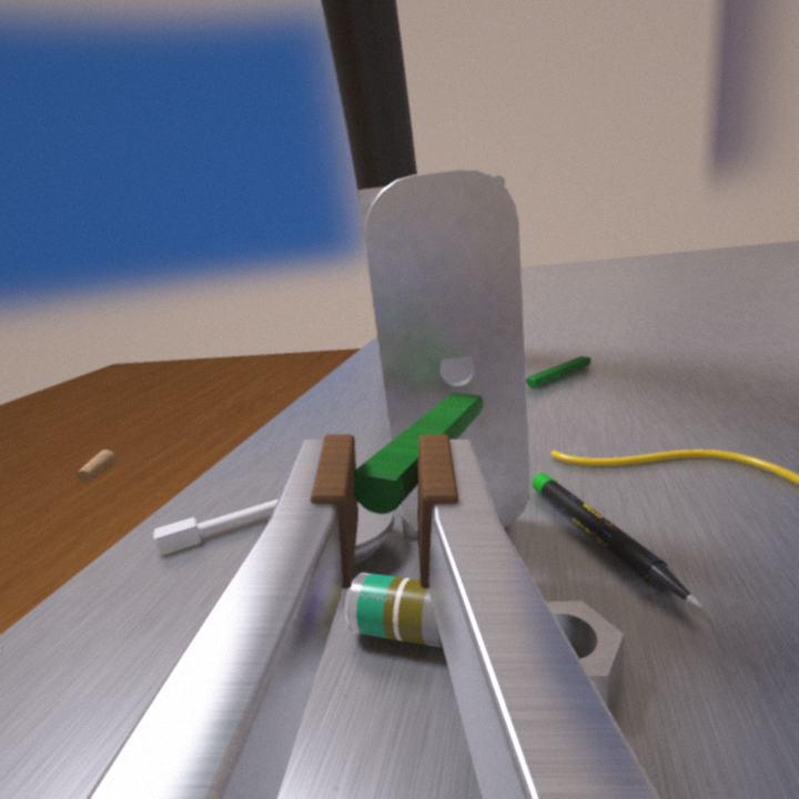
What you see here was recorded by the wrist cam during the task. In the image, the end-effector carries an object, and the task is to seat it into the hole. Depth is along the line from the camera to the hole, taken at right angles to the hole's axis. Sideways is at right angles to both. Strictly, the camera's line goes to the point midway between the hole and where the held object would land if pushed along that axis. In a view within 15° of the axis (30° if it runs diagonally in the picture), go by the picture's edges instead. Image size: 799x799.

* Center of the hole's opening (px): [457, 368]
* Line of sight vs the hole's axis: 17°
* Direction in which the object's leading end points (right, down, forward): [0.34, -0.21, 0.92]
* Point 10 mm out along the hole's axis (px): [462, 375]
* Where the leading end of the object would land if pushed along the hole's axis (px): [460, 391]
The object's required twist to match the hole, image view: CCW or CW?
CCW
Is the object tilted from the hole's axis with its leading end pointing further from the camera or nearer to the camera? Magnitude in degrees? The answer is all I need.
Further, 16°
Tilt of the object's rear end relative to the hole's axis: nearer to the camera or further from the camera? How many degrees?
Nearer, 16°
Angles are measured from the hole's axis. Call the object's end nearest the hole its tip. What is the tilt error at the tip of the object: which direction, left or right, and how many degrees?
Right, 17°
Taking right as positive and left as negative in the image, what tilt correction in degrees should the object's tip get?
-17°
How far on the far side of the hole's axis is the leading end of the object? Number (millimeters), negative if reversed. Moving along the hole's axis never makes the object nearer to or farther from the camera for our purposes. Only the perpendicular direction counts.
8.2
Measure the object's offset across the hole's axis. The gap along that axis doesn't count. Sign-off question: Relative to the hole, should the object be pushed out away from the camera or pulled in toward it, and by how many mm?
In toward the camera, 8.2 mm
